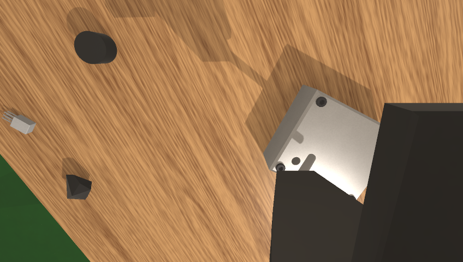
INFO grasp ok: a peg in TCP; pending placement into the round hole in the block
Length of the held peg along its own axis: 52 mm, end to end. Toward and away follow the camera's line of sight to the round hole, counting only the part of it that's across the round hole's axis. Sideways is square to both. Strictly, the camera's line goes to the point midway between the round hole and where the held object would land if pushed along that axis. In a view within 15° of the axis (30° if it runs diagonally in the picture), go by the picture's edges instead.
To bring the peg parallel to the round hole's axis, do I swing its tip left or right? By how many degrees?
Left, 27 degrees
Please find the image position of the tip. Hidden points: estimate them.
[311, 157]
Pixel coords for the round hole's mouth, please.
[296, 161]
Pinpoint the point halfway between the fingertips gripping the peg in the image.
[293, 186]
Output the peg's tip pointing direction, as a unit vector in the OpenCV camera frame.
[0.52, -0.30, 0.80]
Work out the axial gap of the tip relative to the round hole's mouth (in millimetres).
9 mm
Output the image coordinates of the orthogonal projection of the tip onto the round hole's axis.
[299, 167]
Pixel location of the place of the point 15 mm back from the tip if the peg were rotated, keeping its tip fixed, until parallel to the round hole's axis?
[321, 168]
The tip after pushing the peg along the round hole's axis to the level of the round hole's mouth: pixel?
[307, 151]
